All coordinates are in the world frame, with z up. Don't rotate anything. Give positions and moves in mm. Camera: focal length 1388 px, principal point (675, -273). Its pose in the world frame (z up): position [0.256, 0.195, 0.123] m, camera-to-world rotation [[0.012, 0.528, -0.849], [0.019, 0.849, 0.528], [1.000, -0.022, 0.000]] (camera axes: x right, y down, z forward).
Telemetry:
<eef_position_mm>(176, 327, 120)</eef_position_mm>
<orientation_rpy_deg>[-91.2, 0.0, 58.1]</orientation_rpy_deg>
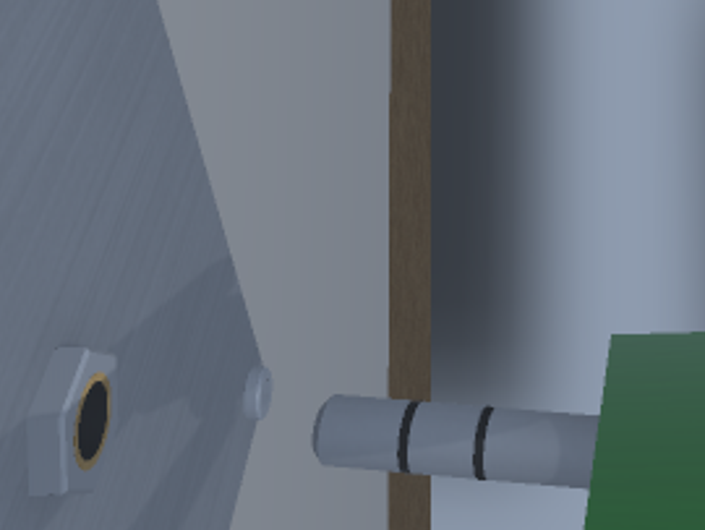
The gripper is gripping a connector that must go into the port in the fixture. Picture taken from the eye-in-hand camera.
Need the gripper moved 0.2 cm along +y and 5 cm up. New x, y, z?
(176, 329, 170)
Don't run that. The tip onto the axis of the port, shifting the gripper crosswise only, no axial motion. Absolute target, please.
(177, 324, 120)
